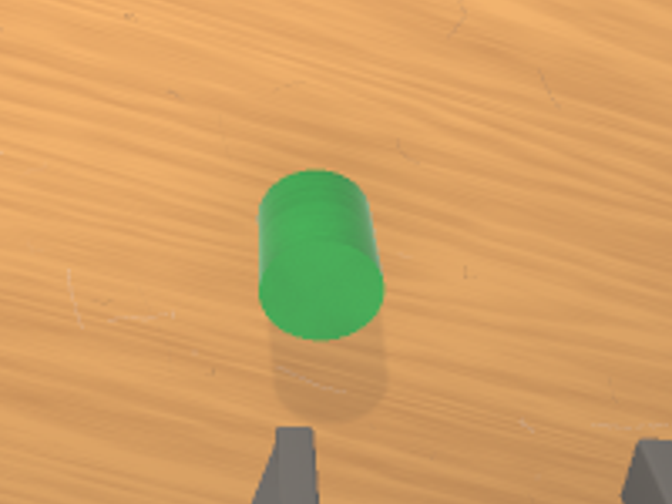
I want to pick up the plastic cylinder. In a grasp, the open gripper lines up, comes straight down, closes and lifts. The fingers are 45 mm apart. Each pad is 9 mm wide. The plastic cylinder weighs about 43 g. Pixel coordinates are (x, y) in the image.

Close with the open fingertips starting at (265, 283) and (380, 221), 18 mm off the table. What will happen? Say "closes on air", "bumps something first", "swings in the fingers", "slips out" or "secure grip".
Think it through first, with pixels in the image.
Way in: clear.
The fingers overlap it by 23 mm from their tips.
Width at the pads: 38 mm
Once gripped, the pads press on it head-on.
Weight: about 43 g
Center of mass: (317, 252), 3 mm horizontally from the middle of where it's gripped
The pads can hold that.
Answer: secure grip
